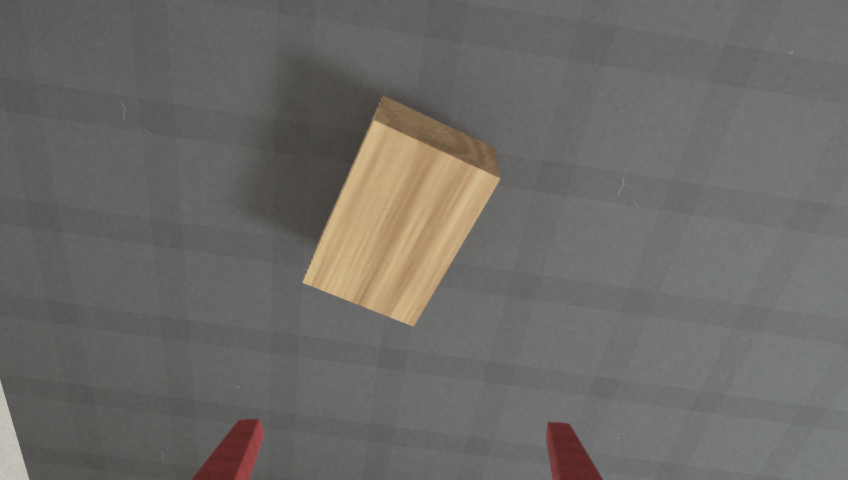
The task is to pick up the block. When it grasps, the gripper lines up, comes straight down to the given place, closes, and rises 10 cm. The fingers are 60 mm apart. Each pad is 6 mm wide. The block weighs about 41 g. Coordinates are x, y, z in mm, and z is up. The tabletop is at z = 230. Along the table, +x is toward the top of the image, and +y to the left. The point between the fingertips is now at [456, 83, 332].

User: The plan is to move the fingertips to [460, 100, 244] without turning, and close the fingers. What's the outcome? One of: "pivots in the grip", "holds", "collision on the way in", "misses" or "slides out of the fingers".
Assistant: collision on the way in

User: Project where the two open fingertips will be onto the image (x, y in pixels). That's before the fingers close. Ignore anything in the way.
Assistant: [284, 216] and [460, 216]

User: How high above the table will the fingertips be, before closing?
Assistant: 14 mm

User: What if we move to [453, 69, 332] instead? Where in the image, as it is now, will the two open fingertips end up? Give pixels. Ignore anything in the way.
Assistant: [329, 438] and [614, 442]

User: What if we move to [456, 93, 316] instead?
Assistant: [241, 373] and [495, 375]
